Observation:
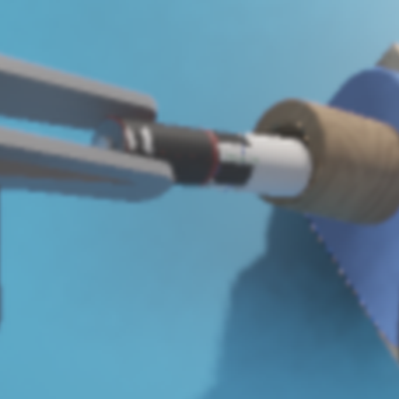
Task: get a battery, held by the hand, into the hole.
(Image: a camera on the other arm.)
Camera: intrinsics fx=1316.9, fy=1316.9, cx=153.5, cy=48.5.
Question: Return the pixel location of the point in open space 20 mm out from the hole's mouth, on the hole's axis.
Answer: [206, 131]

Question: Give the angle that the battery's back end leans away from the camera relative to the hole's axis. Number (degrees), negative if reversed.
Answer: -0.7

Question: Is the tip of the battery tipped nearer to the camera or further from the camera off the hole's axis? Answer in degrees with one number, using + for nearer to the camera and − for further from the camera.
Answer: -0.7

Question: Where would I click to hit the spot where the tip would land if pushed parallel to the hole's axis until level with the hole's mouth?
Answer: [293, 169]

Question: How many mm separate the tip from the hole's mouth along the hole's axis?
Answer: 0.6 mm

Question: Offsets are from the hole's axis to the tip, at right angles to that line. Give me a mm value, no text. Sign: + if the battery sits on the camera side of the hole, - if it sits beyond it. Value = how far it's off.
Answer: 3.9

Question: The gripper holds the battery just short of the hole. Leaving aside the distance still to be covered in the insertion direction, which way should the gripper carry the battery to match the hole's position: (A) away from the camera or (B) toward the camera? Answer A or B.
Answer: A

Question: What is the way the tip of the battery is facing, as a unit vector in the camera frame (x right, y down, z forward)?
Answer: [0.76, 0.14, 0.63]

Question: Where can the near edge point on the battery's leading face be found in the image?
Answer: [310, 173]

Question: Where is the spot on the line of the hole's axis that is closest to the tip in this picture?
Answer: [281, 150]

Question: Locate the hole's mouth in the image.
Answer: [283, 151]

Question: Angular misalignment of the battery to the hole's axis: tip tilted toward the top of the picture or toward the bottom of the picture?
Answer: up

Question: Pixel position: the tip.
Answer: [291, 169]
